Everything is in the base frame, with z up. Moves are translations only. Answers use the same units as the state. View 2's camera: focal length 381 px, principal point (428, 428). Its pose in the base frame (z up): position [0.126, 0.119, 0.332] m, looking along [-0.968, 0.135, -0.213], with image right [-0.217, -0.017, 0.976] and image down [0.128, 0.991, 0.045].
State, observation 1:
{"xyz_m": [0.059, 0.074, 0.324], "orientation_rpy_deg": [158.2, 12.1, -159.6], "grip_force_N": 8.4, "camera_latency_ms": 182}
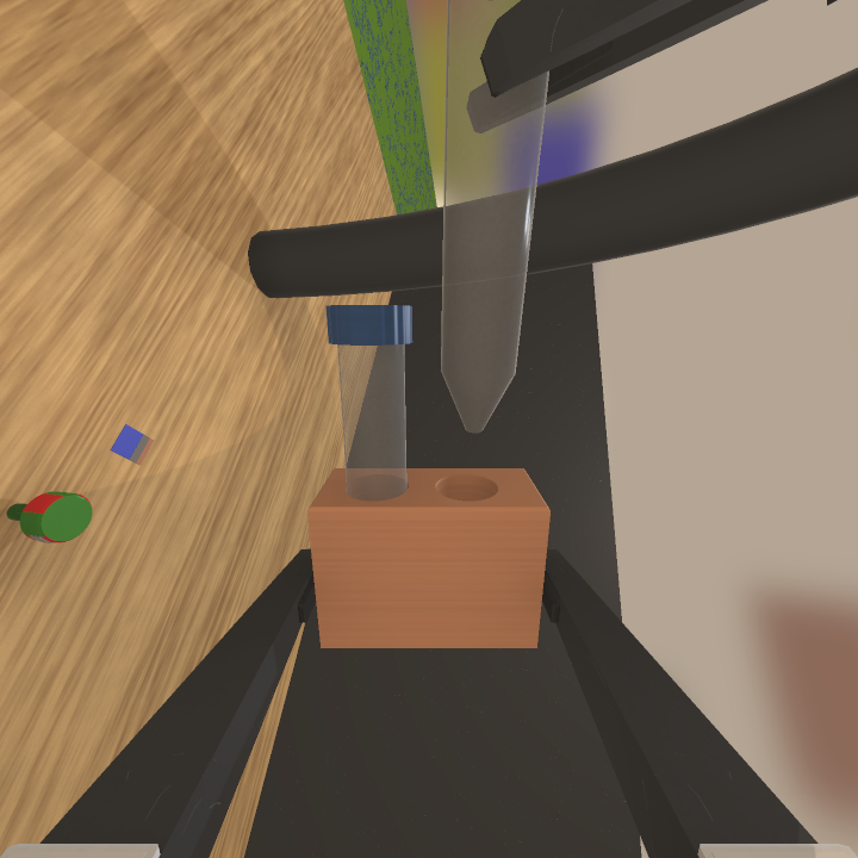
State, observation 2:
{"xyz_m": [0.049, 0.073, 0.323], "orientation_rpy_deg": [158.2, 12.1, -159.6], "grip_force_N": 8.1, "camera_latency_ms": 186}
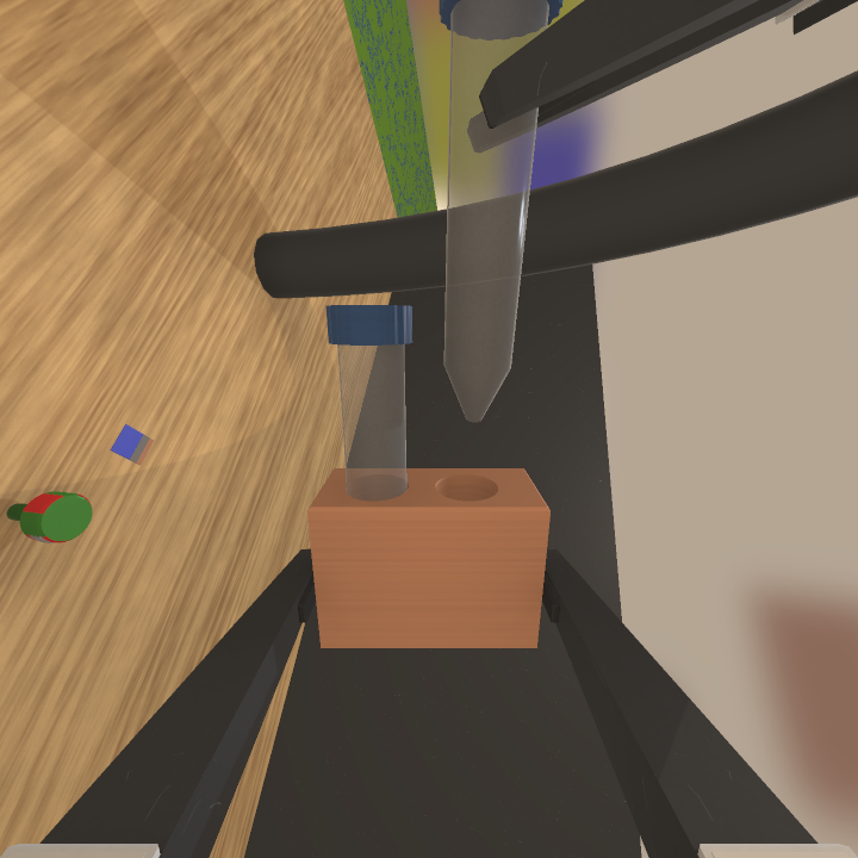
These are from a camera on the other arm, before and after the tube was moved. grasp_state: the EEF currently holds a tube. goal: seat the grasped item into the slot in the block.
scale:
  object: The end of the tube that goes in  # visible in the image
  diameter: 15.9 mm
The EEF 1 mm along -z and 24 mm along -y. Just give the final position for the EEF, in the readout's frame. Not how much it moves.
[0.049, 0.049, 0.322]
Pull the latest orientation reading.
[158.2, 12.1, -159.6]
